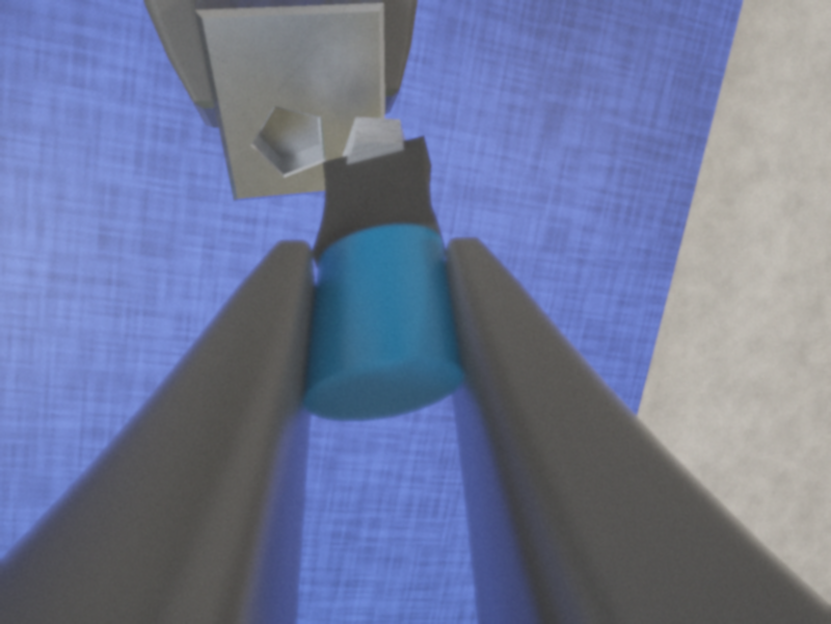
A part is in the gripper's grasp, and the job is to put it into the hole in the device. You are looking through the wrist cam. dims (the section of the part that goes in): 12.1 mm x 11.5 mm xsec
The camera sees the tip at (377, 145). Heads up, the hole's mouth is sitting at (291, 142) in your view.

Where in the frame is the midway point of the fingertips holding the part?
(380, 285)
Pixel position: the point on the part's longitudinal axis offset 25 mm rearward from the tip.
(378, 221)
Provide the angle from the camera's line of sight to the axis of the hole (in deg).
25
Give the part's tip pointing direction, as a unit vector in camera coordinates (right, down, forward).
[-0.06, -0.65, 0.76]
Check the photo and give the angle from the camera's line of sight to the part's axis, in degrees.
25
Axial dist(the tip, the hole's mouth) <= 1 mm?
no
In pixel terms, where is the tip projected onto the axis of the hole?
(296, 170)
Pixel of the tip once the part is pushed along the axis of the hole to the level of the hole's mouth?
(366, 118)
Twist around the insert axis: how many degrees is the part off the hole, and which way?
15°, counterclockwise
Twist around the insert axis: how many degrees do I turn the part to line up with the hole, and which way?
15°, clockwise
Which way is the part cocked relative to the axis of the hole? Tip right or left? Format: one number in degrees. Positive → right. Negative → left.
+9
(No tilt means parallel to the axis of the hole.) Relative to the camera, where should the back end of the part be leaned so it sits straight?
Away from the camera
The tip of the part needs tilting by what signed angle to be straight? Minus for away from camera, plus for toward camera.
+2°
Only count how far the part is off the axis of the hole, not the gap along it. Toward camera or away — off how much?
0.8 mm toward the camera.
